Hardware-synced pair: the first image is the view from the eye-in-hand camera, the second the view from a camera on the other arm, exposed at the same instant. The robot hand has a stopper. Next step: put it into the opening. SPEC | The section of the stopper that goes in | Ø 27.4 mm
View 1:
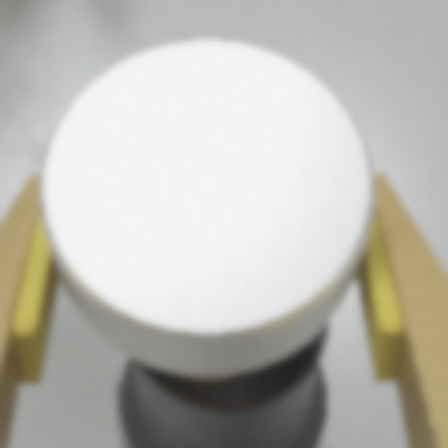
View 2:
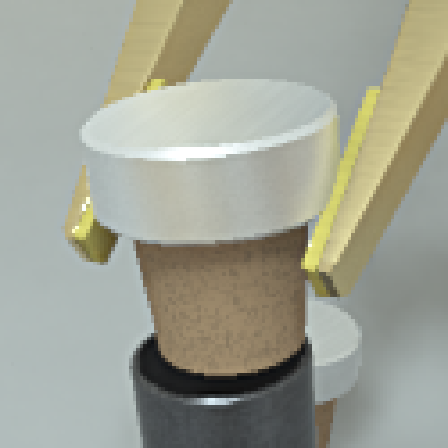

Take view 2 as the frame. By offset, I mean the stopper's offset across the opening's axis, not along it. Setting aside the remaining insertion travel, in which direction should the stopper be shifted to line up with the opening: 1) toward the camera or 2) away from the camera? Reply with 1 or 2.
2

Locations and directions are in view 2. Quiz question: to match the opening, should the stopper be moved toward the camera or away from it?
Away from it

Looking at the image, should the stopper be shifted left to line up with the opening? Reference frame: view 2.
Yes

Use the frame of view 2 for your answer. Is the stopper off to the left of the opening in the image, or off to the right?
It's off to the right.
